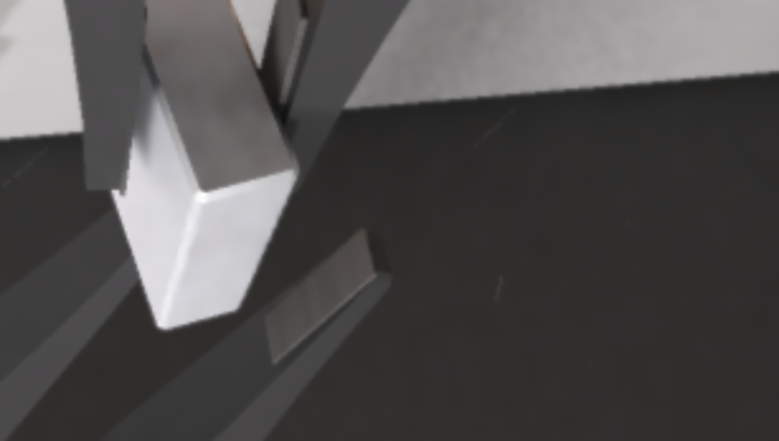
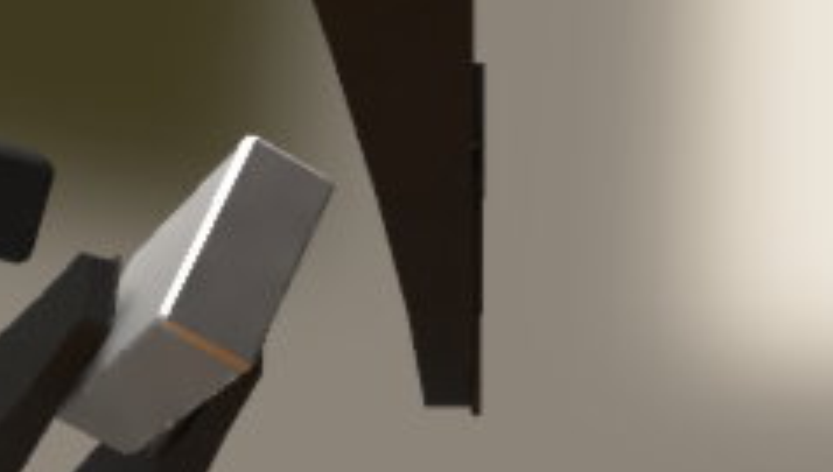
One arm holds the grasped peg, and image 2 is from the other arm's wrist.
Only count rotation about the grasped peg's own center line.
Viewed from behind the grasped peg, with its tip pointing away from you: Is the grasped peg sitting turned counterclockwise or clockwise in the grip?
Counterclockwise
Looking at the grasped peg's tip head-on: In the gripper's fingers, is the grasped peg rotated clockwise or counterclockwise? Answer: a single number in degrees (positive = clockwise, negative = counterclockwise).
16
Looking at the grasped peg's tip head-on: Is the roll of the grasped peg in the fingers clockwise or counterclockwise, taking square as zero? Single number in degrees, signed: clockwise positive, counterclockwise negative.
16
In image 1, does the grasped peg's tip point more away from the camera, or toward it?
Away
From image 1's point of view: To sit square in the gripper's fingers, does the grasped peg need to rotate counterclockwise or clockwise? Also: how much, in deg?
16° clockwise
